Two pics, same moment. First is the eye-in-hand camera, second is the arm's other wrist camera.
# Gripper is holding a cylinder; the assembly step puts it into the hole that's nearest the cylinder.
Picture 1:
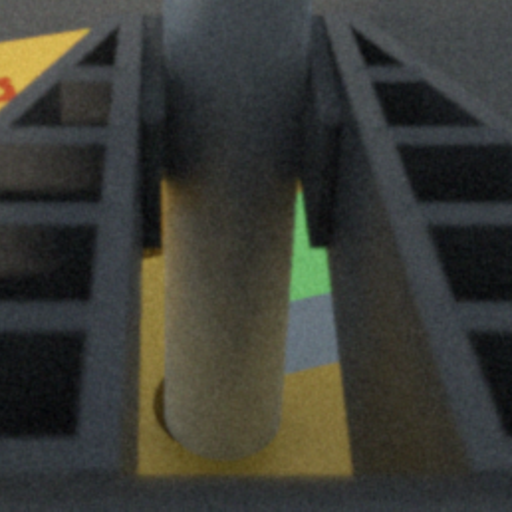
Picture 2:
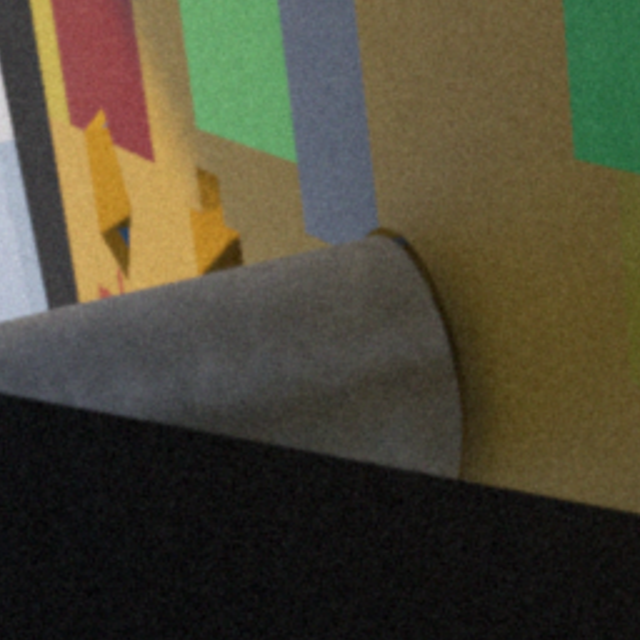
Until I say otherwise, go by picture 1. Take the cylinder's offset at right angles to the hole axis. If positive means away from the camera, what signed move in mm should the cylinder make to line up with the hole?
+2.0 mm
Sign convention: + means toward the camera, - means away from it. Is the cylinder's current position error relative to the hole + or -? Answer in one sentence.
The error is +.
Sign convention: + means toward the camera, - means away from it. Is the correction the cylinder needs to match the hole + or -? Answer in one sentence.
The correction is -.
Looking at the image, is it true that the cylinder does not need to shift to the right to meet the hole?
Yes
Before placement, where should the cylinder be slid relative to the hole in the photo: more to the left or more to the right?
It should be slid more to the left.
